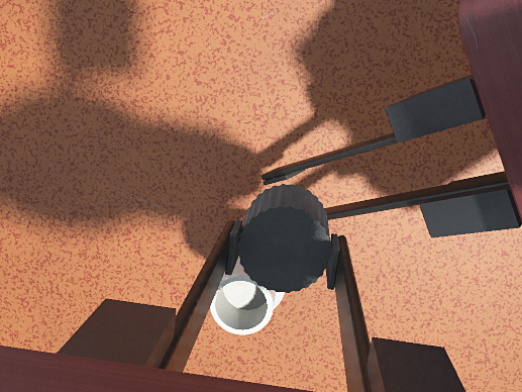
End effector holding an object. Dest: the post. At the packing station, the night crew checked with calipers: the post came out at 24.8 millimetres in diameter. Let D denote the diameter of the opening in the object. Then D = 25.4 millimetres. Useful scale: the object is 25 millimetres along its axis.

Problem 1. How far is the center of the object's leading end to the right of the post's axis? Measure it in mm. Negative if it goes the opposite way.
8.8

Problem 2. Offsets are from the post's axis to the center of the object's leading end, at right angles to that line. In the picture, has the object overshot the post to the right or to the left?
It has overshot to the right.

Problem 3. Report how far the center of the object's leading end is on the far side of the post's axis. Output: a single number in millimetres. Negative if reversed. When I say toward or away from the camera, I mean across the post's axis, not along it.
-37.2

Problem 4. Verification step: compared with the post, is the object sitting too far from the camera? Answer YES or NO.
NO

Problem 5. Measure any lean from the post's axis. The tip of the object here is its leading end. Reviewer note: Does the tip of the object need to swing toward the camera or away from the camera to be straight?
The tip needs to swing 5° away from the camera.

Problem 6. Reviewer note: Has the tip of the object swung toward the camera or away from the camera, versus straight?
The tip has swung 5° toward the camera.
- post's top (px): (241, 305)
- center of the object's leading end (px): (286, 223)
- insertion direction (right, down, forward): [0.06, -0.20, 0.98]
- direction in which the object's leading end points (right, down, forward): [0.04, -0.29, 0.96]
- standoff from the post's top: 3.3 mm
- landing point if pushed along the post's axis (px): (287, 221)
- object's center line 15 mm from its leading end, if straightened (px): (284, 234)
